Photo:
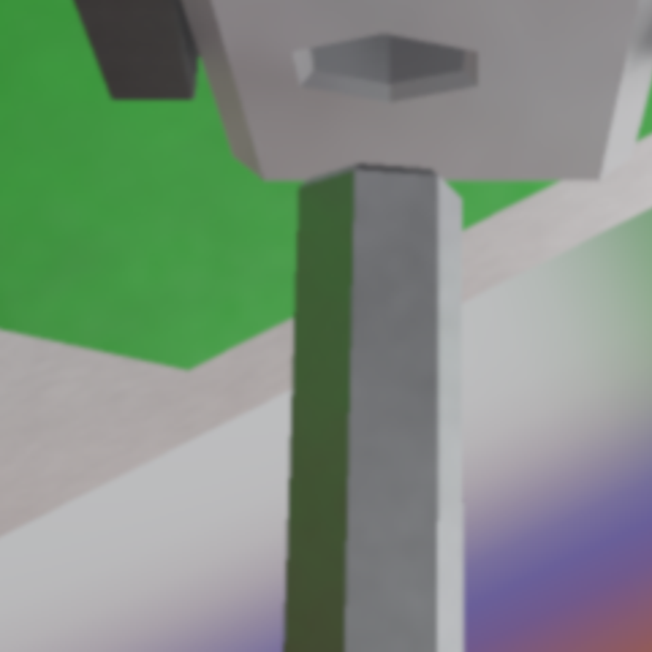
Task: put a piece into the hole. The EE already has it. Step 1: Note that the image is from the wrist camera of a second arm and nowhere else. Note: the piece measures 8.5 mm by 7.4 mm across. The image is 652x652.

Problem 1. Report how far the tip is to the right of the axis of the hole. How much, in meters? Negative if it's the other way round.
-0.0002
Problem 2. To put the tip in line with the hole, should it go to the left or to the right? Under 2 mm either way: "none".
none
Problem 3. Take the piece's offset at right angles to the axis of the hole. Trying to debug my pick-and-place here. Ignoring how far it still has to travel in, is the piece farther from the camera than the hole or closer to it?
Farther
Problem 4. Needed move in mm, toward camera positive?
2.1 mm
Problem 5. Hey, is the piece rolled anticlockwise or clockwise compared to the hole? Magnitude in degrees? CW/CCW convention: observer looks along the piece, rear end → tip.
Anticlockwise, 16 degrees
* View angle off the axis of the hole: 71 degrees
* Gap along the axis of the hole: 0.0054 m
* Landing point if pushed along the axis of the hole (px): (382, 82)
